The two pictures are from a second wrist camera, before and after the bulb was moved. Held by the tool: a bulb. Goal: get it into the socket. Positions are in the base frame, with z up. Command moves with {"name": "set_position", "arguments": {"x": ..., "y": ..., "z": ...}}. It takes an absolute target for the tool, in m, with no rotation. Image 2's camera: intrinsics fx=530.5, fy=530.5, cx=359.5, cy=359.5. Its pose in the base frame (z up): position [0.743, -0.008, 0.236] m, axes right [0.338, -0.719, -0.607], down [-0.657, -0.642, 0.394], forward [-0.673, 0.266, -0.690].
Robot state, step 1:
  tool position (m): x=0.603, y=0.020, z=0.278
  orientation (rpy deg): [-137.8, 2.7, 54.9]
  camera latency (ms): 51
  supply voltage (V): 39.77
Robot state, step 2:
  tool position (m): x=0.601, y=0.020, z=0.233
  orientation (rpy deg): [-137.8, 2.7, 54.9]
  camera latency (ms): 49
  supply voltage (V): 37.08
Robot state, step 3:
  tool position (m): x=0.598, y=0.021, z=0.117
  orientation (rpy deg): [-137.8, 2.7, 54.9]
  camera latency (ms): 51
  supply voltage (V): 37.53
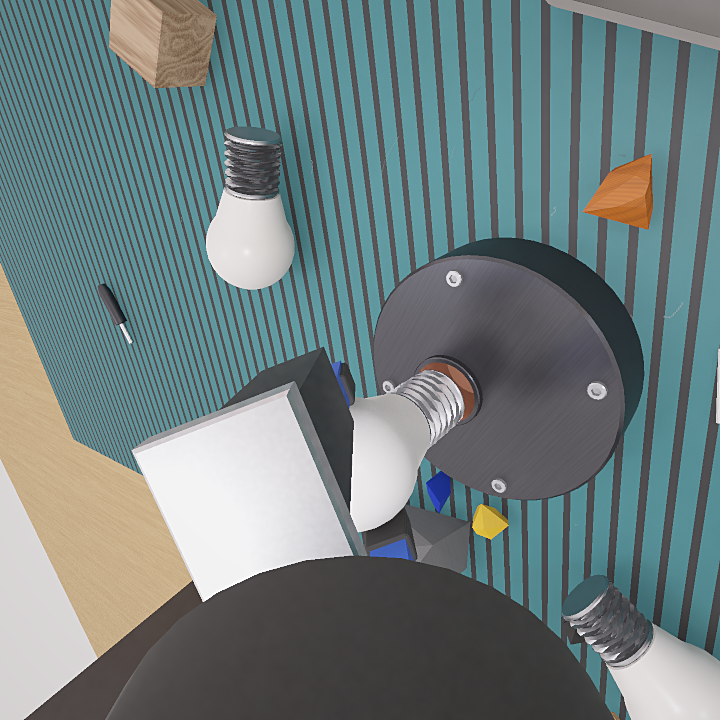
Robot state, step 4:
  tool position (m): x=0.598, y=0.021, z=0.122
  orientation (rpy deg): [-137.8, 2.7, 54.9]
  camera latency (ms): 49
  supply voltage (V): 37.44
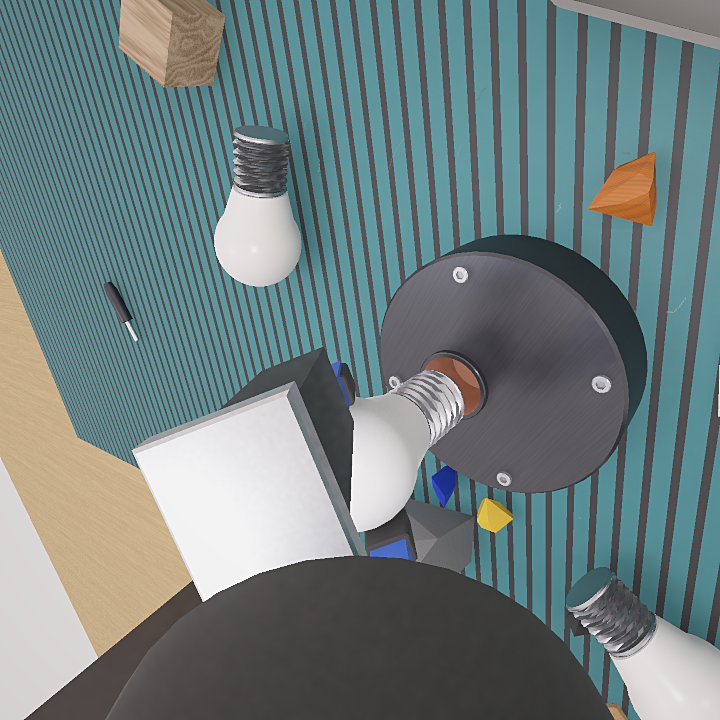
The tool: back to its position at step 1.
{"name": "set_position", "arguments": {"x": 0.603, "y": 0.020, "z": 0.278}}
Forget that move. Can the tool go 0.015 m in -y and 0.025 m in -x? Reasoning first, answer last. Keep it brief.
Now at x=0.598, y=0.021, z=0.122
Move by x=-0.025, y=-0.015, z=0.000
x: 0.598 - 0.025 = 0.573
y: 0.021 - 0.015 = 0.006
z: 0.122 + 0.000 = 0.122
So: {"name": "set_position", "arguments": {"x": 0.573, "y": 0.006, "z": 0.122}}
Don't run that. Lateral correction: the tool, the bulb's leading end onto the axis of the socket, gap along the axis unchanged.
{"name": "set_position", "arguments": {"x": 0.598, "y": 0.021, "z": 0.122}}
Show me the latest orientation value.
[-137.8, 2.7, 54.9]
